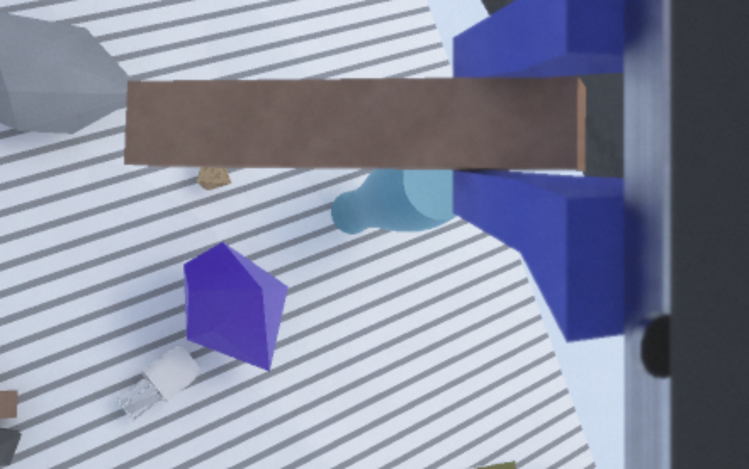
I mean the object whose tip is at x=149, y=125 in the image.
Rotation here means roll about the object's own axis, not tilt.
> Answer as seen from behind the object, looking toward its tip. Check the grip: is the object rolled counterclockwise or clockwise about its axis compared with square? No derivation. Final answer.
clockwise
